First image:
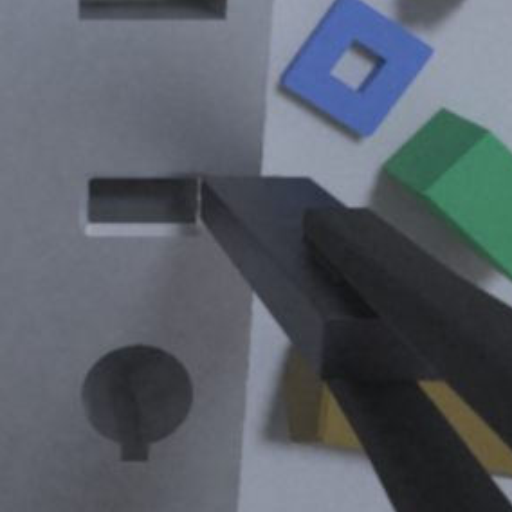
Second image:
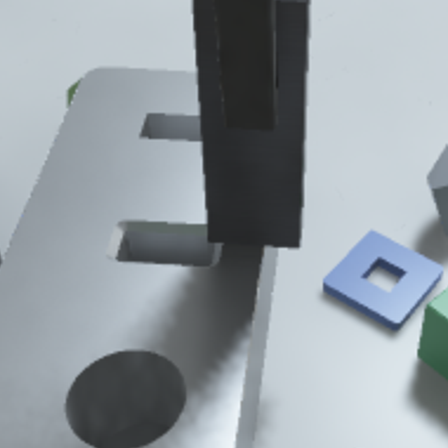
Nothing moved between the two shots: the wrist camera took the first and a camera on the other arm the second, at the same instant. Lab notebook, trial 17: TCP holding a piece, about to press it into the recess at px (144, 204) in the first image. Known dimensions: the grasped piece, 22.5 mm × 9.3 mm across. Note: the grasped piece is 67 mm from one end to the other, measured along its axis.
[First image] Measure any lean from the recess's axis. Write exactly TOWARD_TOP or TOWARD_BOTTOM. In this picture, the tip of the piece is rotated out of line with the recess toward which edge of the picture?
TOWARD_BOTTOM

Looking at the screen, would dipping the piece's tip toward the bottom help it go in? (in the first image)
No

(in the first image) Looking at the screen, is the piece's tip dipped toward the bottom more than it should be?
Yes

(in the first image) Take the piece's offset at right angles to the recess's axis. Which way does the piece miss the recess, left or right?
right

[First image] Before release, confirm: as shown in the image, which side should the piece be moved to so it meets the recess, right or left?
Left

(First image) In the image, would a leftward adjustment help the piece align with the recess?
Yes

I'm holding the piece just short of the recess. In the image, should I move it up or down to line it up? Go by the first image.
down
